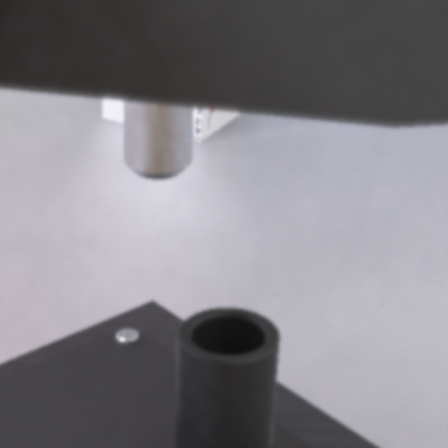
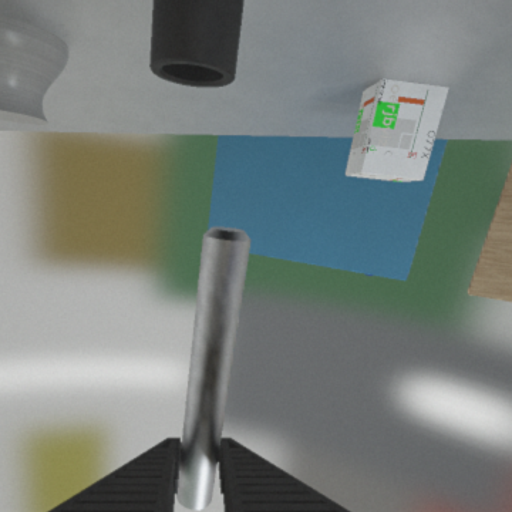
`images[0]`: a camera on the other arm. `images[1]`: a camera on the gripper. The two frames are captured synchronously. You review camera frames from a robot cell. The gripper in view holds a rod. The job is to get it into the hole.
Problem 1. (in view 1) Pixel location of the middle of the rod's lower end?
[157, 170]
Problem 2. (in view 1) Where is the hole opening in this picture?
[228, 333]
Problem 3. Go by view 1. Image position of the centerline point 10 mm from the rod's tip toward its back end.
[158, 114]
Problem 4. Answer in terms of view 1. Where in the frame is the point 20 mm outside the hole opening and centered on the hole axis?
[232, 238]
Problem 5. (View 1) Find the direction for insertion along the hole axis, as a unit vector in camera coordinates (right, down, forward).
[0.02, 0.79, 0.61]
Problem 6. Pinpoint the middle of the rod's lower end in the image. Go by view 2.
[228, 229]
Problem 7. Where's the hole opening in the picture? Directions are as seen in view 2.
[192, 75]
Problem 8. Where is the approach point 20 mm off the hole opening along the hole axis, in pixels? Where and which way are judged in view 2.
[184, 170]
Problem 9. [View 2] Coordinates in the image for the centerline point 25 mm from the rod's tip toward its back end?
[215, 324]
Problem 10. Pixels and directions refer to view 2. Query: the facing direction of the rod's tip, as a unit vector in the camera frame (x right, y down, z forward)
[0.10, -0.92, -0.38]
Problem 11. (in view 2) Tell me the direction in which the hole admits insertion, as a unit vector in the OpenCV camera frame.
[0.10, -0.93, -0.34]
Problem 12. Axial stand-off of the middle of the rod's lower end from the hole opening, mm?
32 mm
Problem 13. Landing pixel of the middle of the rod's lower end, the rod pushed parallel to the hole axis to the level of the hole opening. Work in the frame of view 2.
[247, 74]
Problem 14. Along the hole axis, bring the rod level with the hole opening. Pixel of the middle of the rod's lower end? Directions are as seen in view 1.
[158, 329]
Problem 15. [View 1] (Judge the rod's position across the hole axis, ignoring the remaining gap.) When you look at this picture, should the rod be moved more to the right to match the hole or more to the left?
right
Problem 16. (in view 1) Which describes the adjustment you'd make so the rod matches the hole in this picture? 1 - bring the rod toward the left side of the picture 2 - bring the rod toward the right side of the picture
2
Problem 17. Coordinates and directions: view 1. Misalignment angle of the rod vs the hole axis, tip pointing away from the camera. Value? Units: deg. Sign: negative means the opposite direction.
-2
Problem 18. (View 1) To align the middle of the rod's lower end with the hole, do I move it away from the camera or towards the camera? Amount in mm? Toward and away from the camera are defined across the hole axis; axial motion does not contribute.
Towards, 1 mm
